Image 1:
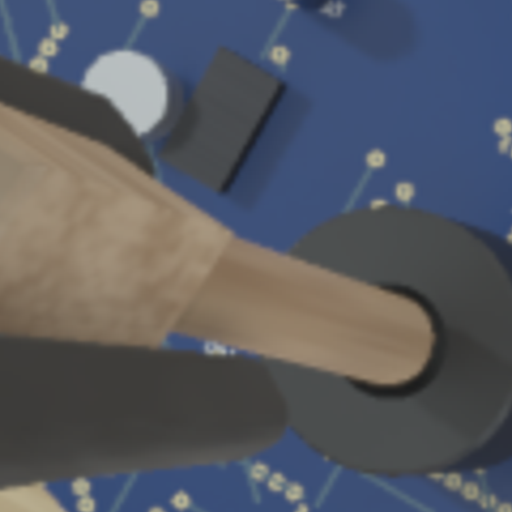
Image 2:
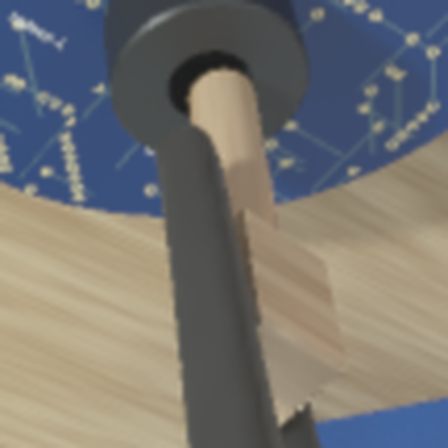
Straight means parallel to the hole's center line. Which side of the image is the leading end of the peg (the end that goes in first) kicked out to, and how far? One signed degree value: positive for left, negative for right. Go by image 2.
-2°

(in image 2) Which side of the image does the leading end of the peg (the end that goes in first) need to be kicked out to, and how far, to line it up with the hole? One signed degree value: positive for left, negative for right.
2°

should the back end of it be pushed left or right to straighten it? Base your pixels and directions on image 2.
right

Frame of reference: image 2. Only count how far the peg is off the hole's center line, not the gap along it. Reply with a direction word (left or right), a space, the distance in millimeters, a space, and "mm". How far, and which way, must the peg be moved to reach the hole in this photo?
left 0.9 mm

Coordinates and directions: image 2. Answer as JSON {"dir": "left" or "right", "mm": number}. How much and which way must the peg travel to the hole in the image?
{"dir": "left", "mm": 0.9}

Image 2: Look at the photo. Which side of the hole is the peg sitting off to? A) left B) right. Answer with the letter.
B

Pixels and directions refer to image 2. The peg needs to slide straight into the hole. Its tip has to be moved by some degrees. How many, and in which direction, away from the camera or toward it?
7 degrees, toward the camera.

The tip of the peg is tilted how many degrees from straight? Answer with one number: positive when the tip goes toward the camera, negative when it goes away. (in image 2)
-7°

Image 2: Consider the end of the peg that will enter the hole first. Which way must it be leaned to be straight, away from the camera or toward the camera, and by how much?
Toward the camera, 7°
